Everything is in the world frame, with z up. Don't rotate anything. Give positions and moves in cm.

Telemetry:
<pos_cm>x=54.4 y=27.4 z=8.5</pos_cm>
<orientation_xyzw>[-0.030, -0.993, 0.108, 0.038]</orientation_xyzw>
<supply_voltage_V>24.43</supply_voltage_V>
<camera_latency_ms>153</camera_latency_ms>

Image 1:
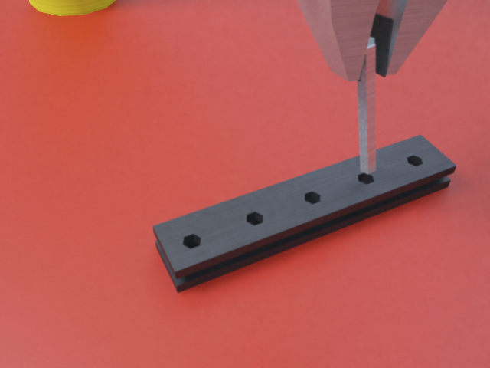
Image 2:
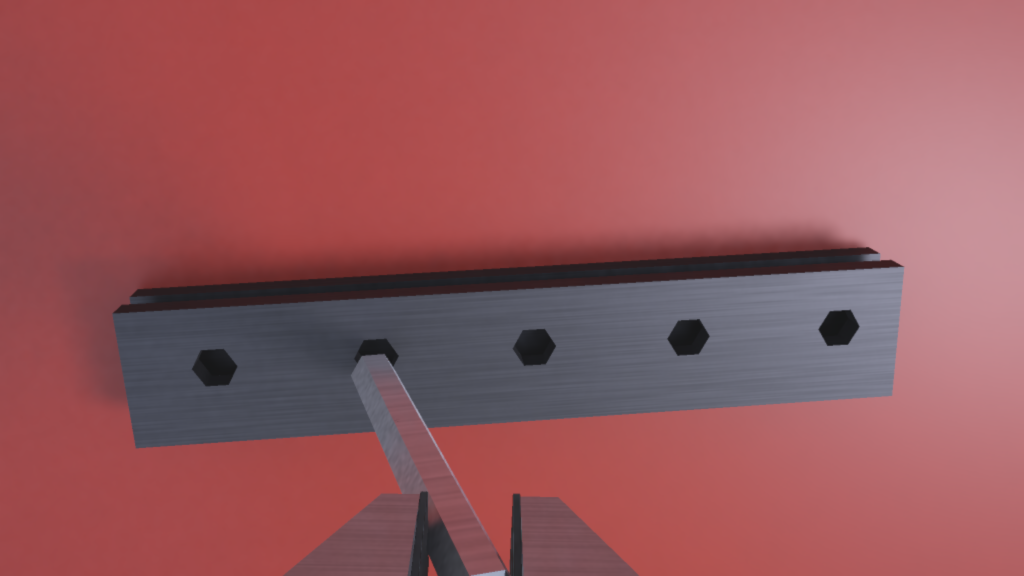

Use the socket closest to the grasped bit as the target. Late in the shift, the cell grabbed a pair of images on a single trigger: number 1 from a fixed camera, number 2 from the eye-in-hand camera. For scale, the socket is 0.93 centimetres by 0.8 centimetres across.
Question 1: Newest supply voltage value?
24.43 V
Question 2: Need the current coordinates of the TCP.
x=54.4 y=27.4 z=8.5
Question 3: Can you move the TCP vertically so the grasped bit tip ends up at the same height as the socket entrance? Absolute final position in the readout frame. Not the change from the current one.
x=54.4 y=27.4 z=7.8
